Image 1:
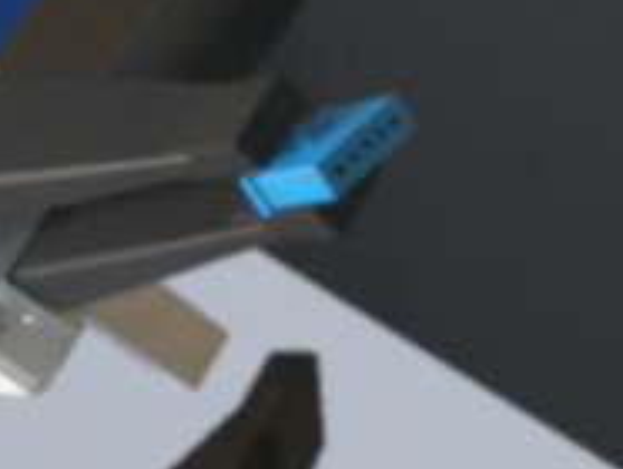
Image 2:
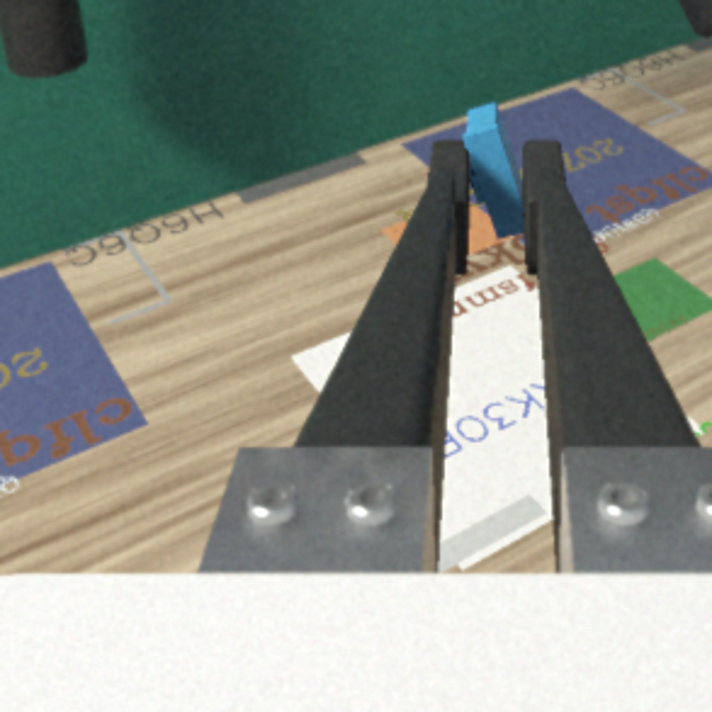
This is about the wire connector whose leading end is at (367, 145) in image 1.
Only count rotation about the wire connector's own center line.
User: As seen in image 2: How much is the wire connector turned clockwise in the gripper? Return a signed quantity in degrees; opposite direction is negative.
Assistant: -18
